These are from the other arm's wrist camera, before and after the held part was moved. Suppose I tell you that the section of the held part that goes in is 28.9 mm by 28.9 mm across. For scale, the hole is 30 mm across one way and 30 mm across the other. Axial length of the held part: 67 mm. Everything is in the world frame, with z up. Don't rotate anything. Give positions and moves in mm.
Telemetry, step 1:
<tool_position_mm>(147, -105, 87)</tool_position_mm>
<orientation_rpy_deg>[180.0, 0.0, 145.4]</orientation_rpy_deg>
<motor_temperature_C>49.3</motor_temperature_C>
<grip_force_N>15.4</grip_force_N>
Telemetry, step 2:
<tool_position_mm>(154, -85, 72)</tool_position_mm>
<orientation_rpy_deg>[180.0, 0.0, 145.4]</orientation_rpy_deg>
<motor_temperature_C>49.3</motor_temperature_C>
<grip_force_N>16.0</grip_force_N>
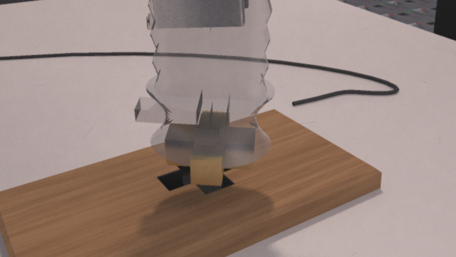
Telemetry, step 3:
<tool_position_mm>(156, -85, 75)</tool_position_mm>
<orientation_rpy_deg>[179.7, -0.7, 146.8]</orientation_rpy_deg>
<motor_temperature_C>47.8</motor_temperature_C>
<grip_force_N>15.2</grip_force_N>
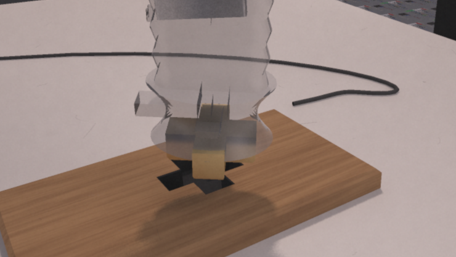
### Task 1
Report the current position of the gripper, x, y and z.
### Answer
(156, -85, 75)
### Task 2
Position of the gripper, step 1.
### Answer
(147, -105, 87)
